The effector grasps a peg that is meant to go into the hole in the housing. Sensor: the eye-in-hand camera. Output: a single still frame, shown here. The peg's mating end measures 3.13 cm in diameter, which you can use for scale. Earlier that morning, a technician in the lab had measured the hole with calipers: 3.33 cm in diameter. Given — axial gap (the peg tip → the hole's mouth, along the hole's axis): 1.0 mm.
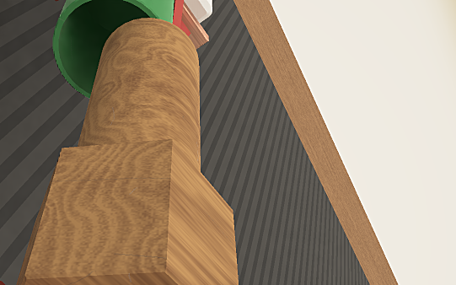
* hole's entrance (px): [111, 52]
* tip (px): [149, 67]
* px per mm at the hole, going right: 3.2
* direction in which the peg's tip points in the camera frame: [0.05, -0.70, 0.72]
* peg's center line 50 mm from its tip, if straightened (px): [138, 159]
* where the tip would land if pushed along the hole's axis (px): [149, 65]
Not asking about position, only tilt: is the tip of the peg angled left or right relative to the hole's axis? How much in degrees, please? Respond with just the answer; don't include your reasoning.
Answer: 0°
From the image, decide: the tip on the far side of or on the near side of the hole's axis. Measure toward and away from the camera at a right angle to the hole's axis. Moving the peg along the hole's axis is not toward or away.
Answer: far side
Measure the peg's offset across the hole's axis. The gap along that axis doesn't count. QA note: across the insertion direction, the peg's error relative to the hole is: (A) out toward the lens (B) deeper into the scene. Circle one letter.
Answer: B
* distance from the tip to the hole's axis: 12.8 mm
